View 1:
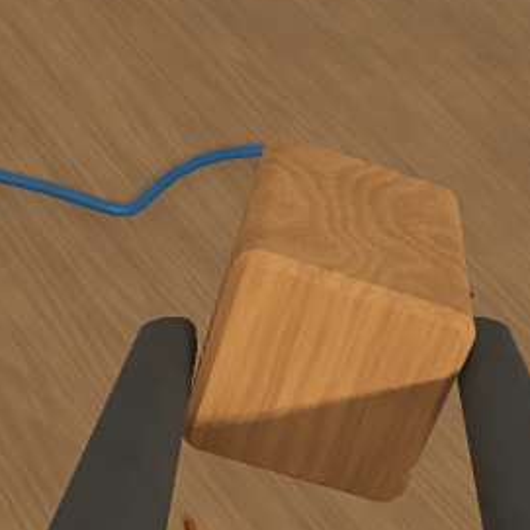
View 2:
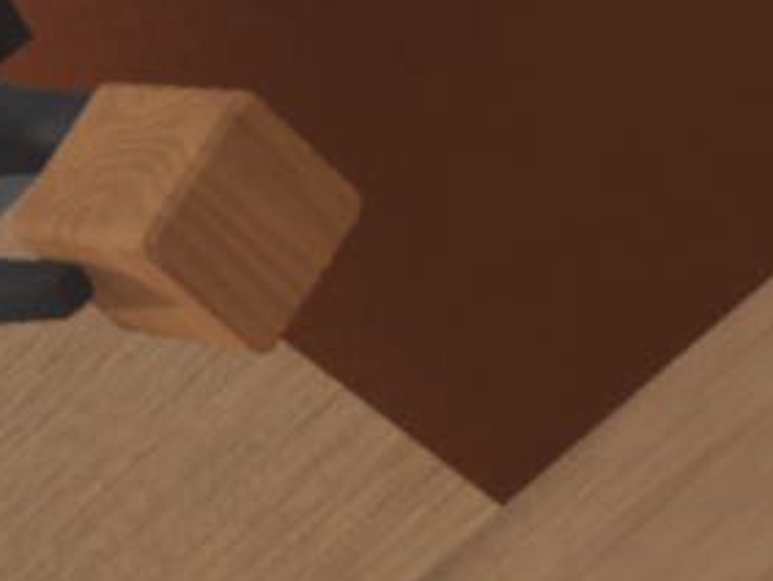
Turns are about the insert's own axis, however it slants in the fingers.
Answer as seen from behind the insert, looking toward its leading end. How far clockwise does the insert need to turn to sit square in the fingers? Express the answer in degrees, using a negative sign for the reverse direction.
-18
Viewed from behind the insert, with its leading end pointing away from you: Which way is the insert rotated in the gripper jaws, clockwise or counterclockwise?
Clockwise
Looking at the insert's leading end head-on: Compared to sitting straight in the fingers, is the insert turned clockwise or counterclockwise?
Counterclockwise
